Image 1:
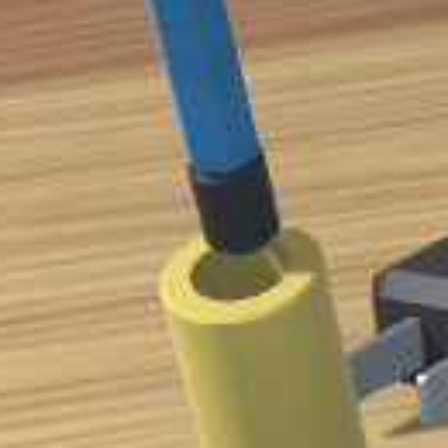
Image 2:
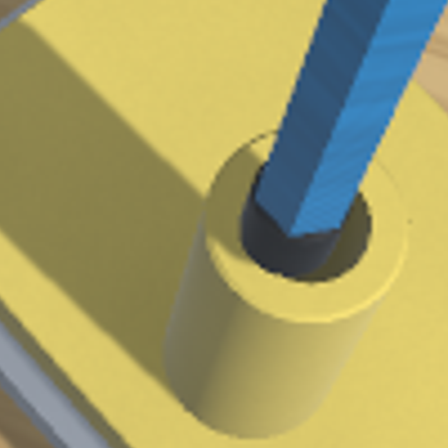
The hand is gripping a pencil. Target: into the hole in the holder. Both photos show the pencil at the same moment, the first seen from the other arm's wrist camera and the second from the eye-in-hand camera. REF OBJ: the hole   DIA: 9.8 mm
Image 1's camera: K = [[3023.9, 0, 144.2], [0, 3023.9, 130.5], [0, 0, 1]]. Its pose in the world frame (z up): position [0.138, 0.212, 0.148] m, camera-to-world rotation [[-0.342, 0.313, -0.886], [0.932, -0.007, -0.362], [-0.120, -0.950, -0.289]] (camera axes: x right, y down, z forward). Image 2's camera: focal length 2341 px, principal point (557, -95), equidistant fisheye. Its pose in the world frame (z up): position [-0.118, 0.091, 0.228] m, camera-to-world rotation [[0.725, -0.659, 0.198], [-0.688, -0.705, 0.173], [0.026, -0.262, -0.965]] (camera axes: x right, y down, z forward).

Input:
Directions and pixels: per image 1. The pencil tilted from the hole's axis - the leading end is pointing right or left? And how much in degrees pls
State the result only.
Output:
0.0°

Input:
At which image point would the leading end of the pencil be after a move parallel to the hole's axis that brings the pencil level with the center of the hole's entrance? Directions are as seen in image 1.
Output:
(248, 252)

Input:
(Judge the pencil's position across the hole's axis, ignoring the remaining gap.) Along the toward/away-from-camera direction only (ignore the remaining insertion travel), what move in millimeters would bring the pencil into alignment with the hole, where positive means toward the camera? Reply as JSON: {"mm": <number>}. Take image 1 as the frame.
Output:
{"mm": 2.3}

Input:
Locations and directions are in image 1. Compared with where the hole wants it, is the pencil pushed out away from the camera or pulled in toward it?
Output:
Pushed out

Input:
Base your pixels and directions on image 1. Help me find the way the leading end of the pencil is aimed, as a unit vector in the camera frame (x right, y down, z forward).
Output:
[0.21, 0.82, 0.54]

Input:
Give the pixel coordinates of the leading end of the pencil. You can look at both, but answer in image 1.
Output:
(244, 238)

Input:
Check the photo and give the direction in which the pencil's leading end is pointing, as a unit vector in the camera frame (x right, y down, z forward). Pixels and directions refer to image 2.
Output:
[-0.24, 0.44, 0.86]

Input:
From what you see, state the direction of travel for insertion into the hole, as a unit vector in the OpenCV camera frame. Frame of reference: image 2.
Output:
[-0.24, 0.44, 0.86]

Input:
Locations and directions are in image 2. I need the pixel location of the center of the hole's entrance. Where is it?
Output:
(307, 221)

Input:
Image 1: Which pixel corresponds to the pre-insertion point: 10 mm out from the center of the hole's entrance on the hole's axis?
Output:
(218, 183)

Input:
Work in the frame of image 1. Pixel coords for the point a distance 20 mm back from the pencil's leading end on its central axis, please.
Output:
(201, 62)

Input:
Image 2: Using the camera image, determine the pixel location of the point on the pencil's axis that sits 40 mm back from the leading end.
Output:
(376, 19)

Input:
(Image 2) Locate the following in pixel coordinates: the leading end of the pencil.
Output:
(285, 234)

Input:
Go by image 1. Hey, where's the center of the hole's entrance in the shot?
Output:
(240, 268)

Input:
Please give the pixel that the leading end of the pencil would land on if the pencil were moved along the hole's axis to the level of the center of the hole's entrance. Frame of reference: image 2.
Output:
(282, 241)

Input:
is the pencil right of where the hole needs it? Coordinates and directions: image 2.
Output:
no

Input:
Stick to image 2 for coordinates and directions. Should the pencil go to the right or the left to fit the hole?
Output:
It should go to the right.
